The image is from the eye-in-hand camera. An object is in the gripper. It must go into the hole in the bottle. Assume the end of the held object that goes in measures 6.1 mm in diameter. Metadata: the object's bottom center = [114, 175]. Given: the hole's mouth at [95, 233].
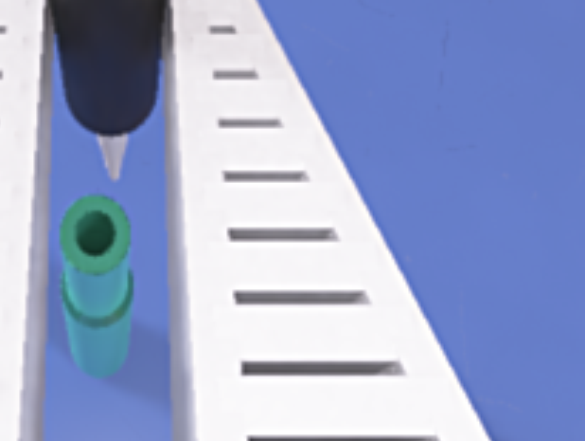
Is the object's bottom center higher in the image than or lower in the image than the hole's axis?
Lower

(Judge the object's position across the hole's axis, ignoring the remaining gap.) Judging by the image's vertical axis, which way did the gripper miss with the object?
Down

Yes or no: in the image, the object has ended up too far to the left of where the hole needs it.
No

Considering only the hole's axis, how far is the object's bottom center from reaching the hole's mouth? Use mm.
Can't tell exactly when looking along the axis: about 40 to 62 mm. A side view would help.

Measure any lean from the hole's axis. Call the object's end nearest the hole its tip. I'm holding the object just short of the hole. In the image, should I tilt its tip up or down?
Down

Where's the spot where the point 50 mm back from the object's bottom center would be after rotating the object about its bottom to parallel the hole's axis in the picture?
[116, 47]

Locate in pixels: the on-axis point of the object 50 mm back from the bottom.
[110, 68]

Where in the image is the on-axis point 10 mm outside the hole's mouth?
[94, 219]

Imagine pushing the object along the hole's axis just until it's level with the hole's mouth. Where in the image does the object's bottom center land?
[112, 249]
